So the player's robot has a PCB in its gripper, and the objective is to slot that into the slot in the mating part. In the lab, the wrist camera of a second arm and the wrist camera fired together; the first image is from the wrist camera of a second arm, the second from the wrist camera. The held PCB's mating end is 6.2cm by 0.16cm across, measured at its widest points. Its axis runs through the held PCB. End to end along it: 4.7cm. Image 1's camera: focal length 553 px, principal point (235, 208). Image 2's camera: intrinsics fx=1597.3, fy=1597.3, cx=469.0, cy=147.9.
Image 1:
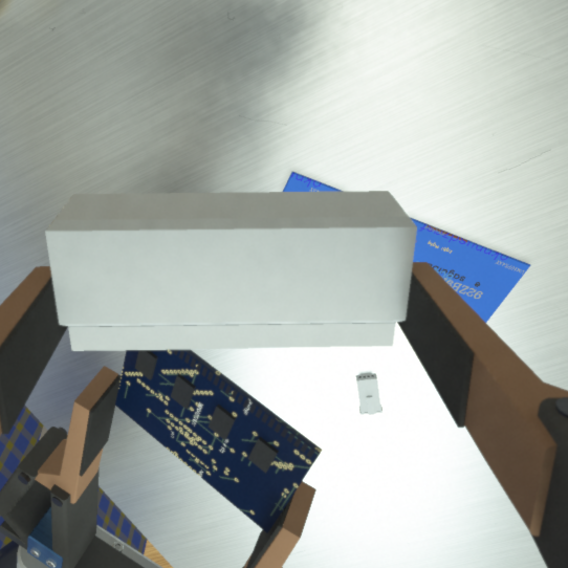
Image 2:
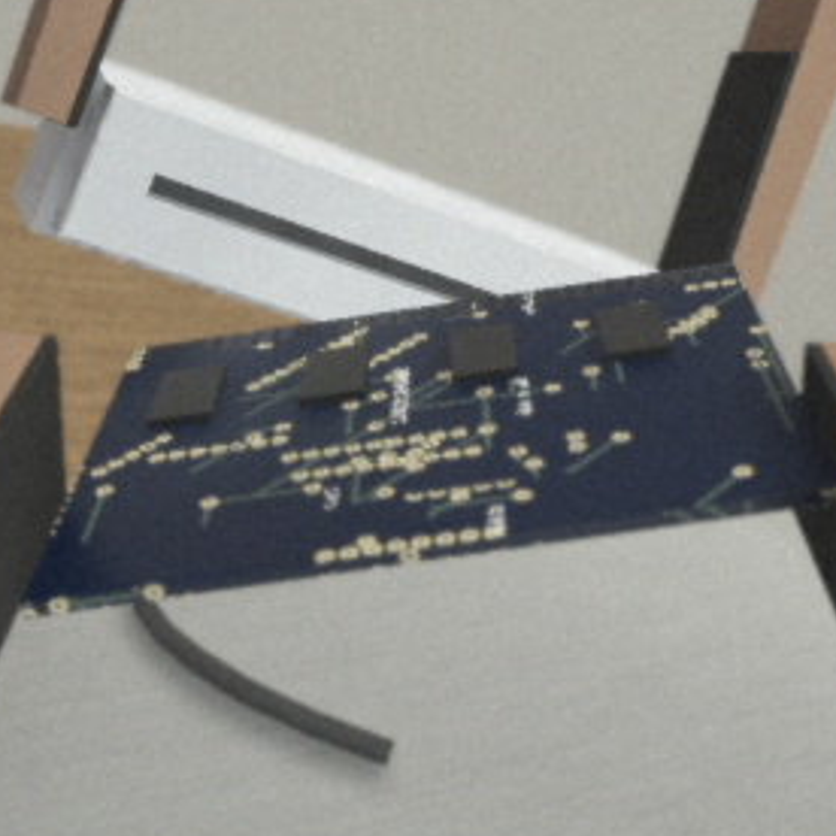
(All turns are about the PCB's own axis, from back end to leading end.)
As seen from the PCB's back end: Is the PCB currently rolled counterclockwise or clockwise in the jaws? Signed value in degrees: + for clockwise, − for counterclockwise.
-9.6
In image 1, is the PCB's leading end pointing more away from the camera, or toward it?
toward
